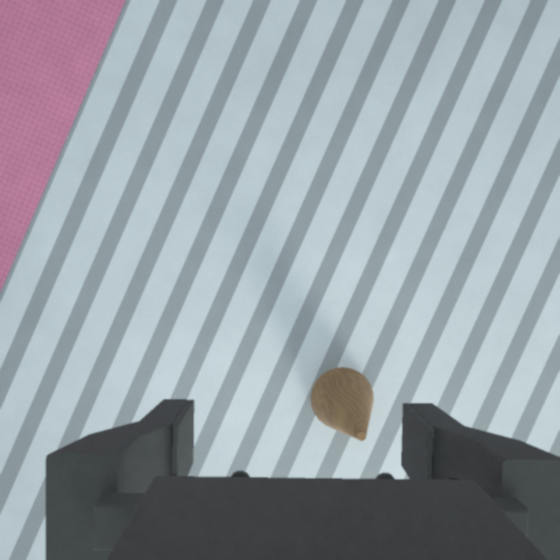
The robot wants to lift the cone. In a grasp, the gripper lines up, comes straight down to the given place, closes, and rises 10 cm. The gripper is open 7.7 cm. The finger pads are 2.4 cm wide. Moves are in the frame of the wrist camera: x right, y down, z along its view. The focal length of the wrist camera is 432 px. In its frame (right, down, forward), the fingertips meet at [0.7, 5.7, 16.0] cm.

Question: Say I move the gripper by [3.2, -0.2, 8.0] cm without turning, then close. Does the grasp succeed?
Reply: No

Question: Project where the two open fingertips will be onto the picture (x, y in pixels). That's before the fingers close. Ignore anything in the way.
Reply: [281, 376] and [419, 378]

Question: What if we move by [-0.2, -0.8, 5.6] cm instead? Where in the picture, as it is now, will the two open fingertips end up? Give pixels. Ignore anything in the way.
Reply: [212, 375] and [366, 377]

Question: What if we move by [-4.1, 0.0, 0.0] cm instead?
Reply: [84, 431] and [291, 434]
